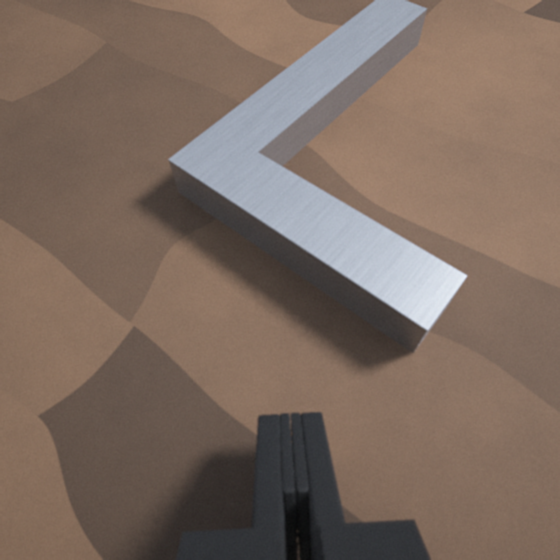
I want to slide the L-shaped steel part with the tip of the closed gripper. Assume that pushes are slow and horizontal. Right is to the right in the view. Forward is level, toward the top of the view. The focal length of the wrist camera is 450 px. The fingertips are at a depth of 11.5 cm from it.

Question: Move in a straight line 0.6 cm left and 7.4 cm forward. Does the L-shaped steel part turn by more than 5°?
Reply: No.

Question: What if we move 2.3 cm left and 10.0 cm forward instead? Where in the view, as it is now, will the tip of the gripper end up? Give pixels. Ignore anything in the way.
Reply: [225, 161]
